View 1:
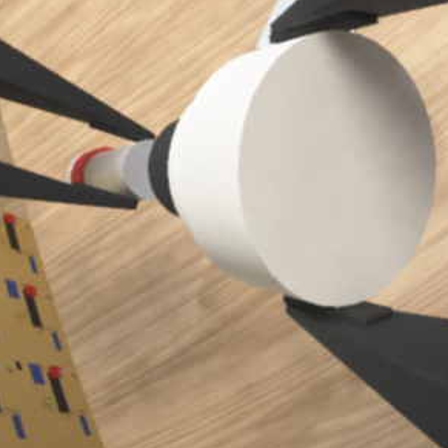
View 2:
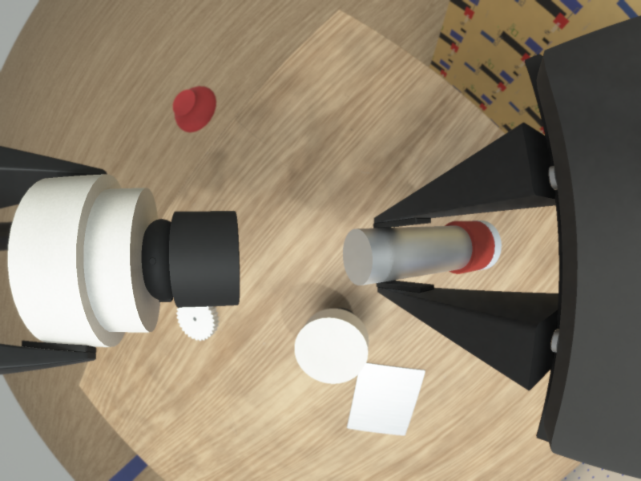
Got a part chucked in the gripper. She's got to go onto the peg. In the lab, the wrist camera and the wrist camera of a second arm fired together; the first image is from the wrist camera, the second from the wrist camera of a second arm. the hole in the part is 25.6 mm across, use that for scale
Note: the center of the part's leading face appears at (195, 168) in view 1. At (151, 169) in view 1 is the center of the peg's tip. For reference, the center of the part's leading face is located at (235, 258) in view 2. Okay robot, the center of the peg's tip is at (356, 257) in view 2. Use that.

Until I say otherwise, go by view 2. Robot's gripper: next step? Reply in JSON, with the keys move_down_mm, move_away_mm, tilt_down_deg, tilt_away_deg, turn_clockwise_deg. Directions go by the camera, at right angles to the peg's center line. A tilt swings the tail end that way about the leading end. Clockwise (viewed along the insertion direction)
{"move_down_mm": 3.0, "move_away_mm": 4.0, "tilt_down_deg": 2, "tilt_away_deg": -4, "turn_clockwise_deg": 0}
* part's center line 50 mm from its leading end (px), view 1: (296, 168)
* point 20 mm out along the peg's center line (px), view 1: (171, 166)
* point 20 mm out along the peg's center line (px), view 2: (312, 260)
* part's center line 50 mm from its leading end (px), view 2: (97, 260)
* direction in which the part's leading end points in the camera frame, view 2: [0.94, -0.02, 0.35]
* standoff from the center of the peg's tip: 49.9 mm
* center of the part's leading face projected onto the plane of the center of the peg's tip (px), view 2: (361, 249)
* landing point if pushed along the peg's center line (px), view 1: (140, 174)
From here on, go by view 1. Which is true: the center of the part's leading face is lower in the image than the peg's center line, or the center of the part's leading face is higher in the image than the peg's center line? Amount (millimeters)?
lower, 1.4 mm
